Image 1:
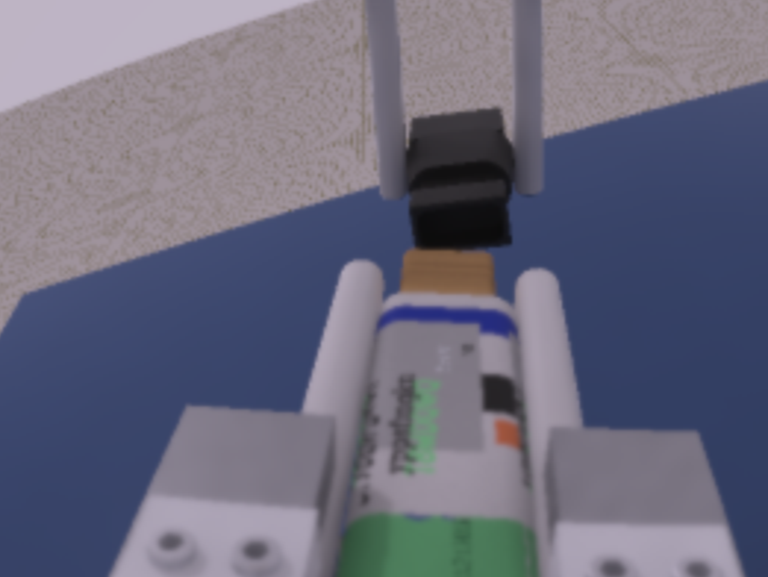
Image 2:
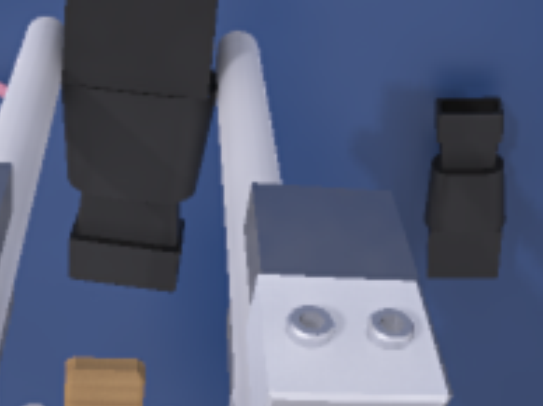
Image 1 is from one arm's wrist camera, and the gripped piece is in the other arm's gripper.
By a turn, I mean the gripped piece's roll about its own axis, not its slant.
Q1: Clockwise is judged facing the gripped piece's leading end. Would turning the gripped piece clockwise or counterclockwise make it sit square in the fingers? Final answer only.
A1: clockwise
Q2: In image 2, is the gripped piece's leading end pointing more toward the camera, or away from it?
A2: away
